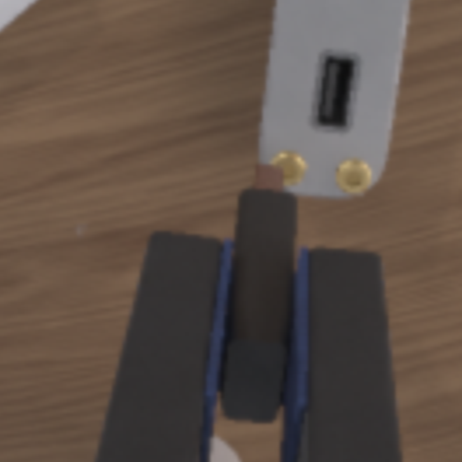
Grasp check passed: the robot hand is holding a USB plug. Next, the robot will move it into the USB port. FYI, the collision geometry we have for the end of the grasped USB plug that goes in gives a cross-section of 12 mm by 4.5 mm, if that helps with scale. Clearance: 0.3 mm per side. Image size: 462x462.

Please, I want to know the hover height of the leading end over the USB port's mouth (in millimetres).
13.8
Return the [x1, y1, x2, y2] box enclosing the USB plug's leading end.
[249, 162, 284, 227]
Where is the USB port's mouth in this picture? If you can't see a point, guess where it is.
[335, 92]
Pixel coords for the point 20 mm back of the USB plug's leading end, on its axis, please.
[261, 263]
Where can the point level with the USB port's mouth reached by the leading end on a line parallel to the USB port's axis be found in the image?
[270, 165]
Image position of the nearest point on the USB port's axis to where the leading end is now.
[337, 118]
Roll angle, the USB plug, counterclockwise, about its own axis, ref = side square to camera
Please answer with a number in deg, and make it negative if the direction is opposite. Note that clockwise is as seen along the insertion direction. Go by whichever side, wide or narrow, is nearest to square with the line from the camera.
-2
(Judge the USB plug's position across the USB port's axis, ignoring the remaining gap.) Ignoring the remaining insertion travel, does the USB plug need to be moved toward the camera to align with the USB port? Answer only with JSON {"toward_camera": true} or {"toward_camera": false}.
{"toward_camera": true}
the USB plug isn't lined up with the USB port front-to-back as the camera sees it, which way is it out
back, away from the camera
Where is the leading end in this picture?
[266, 195]
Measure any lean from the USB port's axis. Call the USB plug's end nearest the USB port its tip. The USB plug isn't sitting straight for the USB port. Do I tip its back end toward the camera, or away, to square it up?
Toward
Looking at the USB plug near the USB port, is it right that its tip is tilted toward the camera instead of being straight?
Yes
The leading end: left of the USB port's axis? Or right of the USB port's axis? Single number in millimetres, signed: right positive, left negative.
-10.9
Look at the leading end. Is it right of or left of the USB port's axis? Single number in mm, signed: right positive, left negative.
-10.9
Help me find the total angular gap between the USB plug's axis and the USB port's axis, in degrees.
7
